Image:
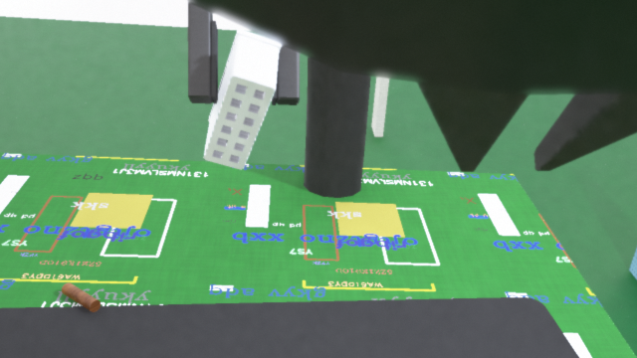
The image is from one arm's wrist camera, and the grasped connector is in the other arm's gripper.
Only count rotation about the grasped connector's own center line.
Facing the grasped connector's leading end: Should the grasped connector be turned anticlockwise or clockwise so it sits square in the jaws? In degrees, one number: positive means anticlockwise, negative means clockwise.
+17

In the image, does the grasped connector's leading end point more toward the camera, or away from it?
toward
